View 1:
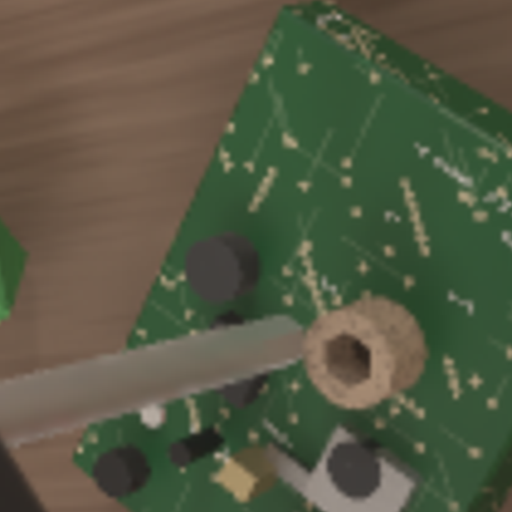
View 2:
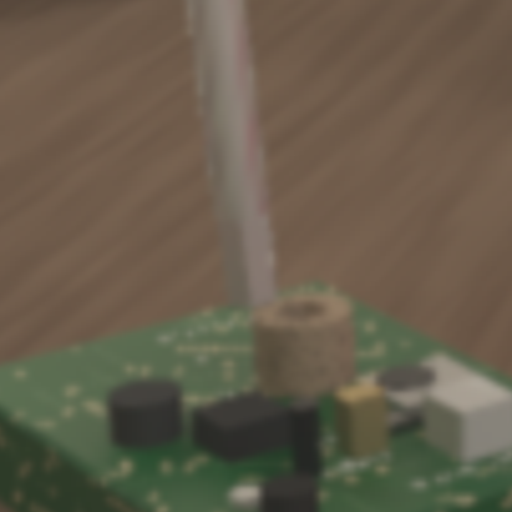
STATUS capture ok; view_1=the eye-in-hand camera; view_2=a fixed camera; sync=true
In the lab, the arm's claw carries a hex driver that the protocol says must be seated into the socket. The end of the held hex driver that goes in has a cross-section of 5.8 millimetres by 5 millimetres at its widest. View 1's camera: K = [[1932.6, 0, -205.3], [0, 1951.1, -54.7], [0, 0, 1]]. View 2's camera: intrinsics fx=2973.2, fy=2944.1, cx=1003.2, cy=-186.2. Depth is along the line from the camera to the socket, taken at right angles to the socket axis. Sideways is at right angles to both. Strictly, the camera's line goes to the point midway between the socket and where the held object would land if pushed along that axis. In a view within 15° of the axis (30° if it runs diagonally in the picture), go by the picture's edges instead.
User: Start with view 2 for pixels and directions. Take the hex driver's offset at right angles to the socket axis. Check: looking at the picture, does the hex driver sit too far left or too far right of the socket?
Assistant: Too far left

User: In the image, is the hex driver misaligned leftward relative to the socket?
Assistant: Yes

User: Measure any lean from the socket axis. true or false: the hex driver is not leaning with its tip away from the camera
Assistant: true

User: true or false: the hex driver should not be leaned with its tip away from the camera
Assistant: false

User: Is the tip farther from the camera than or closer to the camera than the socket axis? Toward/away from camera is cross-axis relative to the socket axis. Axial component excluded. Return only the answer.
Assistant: Closer
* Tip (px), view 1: x=286, y=339
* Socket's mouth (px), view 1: x=347, y=359
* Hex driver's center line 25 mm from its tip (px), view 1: x=168, y=370
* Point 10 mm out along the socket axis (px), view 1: x=303, y=379
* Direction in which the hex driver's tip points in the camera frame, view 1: [0.67, 0.02, 0.74]
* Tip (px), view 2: x=253, y=303
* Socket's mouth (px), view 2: x=301, y=310
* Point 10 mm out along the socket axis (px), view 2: x=296, y=223
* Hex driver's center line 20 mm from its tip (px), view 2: x=231, y=123
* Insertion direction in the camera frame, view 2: [0.01, 0.98, 0.19]
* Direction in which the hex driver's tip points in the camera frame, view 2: [0.08, 0.99, 0.15]
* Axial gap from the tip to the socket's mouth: 2.7 mm
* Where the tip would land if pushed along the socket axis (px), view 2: x=255, y=327
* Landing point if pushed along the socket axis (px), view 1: x=298, y=334

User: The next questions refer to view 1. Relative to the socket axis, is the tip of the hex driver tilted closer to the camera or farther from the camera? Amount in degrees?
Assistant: 3 degrees farther

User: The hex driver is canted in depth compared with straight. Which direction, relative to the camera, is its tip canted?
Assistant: Away from the camera
